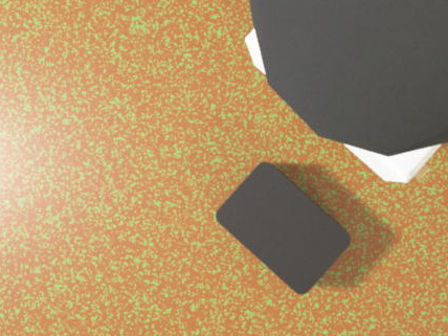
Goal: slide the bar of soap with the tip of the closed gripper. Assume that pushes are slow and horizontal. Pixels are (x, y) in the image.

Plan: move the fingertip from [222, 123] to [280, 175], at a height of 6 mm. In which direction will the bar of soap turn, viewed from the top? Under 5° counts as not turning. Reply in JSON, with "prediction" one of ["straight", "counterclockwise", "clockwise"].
{"prediction": "clockwise"}
